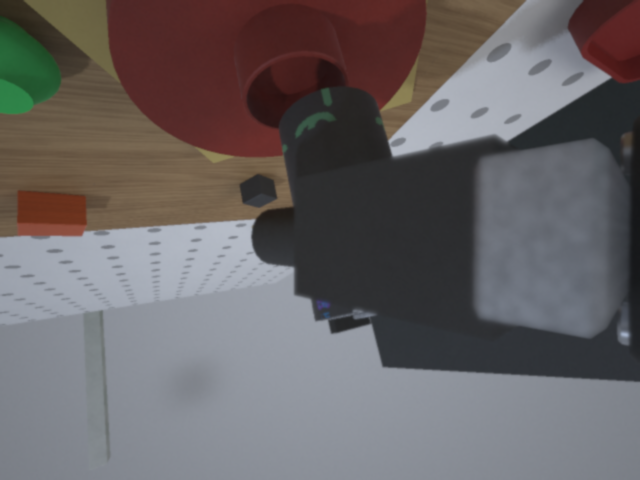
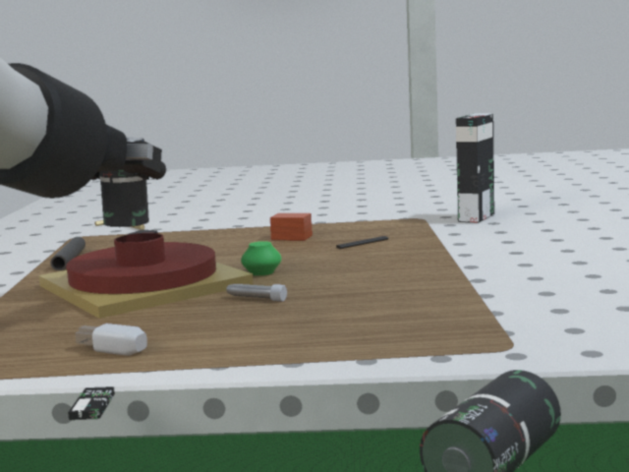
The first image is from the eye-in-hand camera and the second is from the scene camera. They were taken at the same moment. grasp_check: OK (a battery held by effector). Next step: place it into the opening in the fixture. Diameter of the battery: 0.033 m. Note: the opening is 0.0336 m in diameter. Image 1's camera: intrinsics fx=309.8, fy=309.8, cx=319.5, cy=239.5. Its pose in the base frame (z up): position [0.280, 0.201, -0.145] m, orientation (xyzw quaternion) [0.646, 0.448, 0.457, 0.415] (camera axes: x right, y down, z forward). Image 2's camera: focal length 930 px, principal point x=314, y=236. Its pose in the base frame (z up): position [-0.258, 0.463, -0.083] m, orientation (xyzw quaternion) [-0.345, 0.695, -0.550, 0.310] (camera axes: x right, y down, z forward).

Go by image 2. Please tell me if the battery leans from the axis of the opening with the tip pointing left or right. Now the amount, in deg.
1.5° left

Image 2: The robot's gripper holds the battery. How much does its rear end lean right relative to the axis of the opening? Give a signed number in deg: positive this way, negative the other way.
1.5
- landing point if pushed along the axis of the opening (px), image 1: x=320, y=93
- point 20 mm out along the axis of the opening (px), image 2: x=136, y=210

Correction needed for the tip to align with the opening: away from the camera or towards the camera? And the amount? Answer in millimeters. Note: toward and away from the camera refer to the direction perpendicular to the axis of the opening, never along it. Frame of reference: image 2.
1.8 mm away

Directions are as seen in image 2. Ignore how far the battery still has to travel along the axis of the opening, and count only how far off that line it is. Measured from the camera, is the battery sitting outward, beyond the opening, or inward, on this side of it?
Inward
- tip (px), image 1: x=328, y=123
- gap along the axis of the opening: 11.8 mm

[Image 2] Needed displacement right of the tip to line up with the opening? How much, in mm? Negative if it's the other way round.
7.9

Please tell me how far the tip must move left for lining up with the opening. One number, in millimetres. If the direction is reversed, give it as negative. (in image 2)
-7.9
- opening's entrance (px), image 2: x=138, y=237

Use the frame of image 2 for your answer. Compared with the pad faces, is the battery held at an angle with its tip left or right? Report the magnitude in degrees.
1.6° left
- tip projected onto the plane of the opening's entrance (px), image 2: x=128, y=239
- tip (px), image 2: x=126, y=223
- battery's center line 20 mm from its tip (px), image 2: x=124, y=196
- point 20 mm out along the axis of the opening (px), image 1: x=309, y=150
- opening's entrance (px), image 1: x=297, y=98
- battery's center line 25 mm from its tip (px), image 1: x=345, y=192
